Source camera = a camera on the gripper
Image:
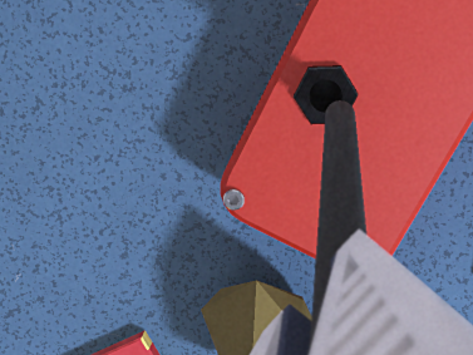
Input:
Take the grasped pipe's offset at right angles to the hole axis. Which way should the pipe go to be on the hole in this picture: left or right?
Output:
left
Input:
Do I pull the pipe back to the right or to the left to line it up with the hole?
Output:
left
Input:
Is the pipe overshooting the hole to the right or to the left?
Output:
right
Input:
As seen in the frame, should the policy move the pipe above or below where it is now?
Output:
Above
